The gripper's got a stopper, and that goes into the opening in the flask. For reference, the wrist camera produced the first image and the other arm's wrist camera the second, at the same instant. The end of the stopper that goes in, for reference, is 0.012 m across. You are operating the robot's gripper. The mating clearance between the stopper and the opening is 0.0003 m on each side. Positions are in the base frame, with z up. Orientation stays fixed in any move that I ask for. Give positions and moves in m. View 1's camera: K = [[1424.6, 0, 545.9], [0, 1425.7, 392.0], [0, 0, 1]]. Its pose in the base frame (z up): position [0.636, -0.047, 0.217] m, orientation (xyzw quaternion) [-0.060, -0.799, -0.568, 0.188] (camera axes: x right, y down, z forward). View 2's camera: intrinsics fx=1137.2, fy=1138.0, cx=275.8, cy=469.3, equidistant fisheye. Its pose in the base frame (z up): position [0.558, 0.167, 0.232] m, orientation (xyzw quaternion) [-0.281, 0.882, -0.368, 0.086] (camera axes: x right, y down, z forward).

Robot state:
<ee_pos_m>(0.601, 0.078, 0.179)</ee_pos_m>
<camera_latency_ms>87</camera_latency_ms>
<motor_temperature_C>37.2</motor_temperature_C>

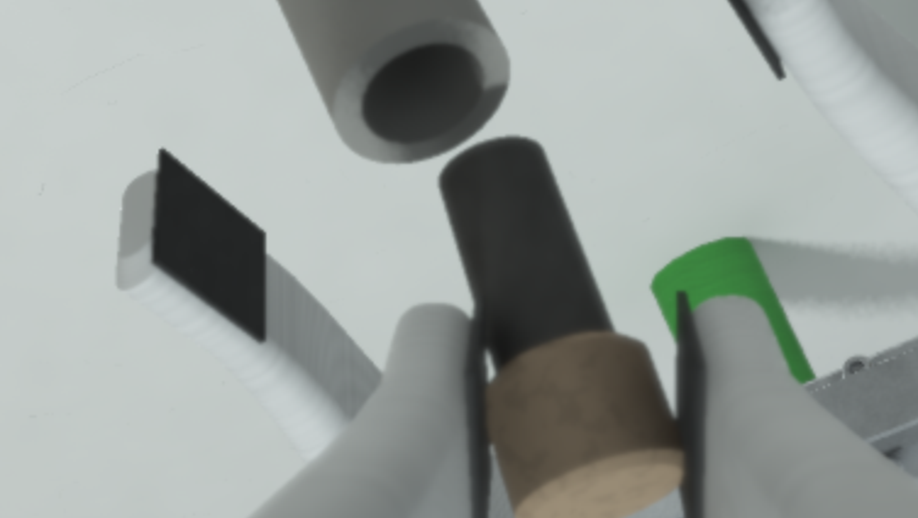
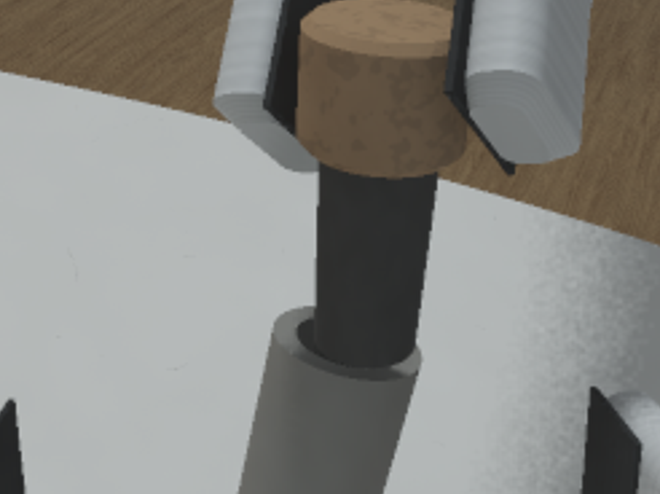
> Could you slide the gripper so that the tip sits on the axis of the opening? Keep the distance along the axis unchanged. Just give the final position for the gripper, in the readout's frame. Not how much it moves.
(0.606, 0.071, 0.177)
